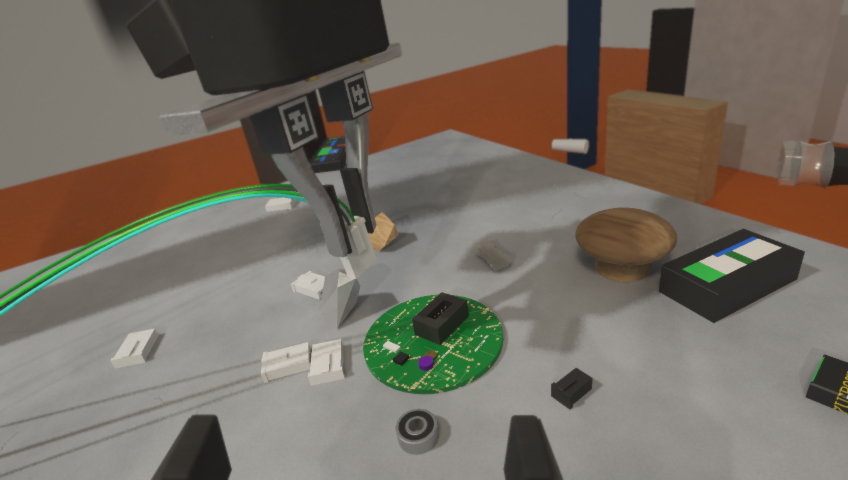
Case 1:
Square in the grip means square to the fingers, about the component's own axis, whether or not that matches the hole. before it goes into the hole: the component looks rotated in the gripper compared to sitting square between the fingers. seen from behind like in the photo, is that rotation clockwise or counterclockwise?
clockwise

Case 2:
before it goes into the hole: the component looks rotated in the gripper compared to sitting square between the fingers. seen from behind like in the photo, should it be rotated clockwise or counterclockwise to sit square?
counterclockwise

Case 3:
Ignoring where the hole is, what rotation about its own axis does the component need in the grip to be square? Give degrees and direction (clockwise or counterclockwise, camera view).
12.2° counterclockwise

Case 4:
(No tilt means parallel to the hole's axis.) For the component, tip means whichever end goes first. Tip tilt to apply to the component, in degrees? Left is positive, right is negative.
+5.6°

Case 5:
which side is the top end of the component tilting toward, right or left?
left

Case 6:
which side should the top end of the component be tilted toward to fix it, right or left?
right

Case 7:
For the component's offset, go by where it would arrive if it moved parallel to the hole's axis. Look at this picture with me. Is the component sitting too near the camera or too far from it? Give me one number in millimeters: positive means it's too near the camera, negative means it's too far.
+4.8 mm

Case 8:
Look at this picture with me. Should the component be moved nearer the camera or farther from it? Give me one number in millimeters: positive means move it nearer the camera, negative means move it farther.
-4.8 mm

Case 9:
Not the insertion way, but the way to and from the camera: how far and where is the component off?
4.8 mm too close to the camera

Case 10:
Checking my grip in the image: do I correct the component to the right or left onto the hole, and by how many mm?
Right, 33.0 mm

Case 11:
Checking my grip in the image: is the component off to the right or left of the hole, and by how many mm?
Left, 33.0 mm

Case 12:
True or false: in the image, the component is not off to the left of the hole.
False

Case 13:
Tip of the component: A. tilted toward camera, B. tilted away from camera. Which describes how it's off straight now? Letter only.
B

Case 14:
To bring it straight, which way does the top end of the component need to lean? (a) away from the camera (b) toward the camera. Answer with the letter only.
a
